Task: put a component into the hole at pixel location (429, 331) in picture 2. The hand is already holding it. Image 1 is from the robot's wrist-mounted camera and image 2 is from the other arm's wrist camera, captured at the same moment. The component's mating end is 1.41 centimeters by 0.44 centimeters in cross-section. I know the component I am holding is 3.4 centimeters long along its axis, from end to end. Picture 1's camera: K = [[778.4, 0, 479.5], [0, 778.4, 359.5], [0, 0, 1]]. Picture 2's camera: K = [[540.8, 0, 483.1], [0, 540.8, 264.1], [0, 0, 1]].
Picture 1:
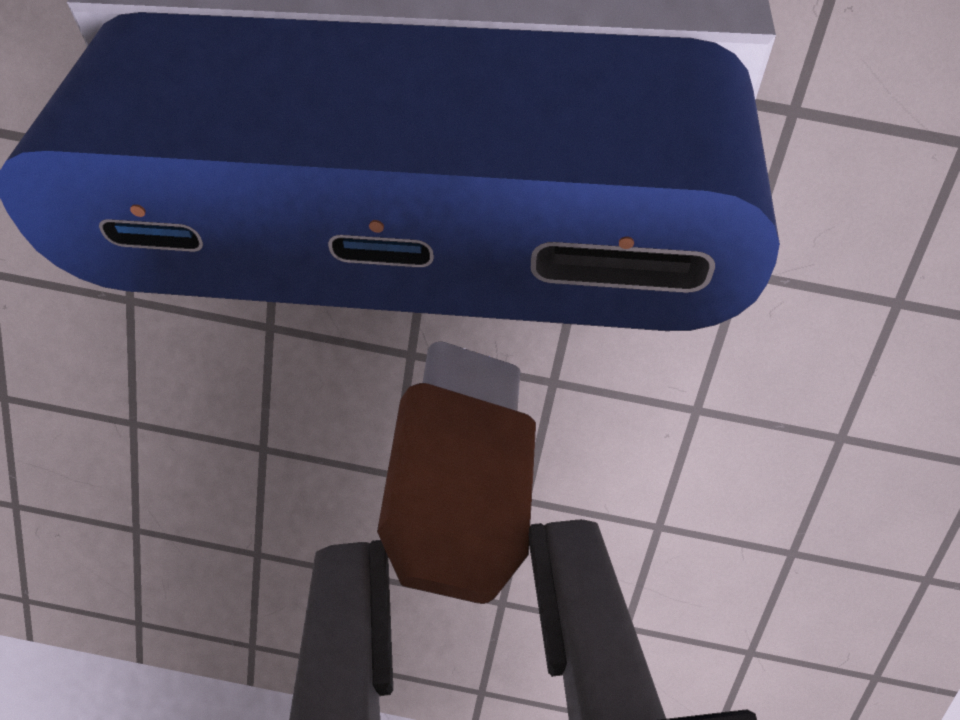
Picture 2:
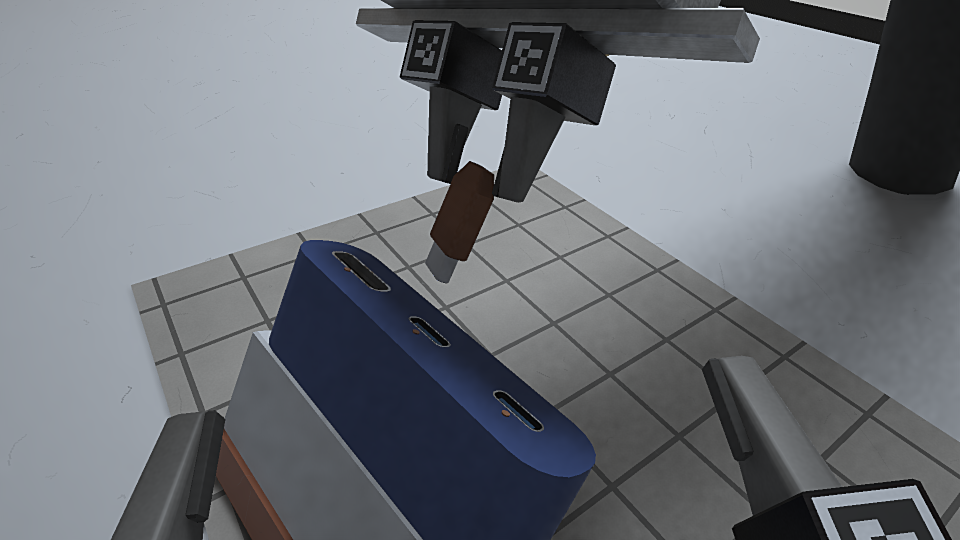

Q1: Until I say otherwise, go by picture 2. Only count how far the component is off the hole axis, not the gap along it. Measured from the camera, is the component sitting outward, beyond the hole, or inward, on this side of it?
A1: Outward
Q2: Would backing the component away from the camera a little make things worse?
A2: Yes
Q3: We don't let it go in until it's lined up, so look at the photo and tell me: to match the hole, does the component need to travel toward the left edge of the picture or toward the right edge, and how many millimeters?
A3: Toward the right edge, 5 mm
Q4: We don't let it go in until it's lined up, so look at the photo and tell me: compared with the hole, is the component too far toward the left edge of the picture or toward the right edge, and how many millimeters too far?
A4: Toward the left edge, 5 mm
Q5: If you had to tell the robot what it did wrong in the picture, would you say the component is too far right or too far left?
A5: I'd say it's too far left.
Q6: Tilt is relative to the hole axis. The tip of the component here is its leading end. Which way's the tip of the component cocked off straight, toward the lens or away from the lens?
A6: Toward
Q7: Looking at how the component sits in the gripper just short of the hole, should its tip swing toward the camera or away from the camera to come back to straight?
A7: Its tip should swing 2° away from the camera.
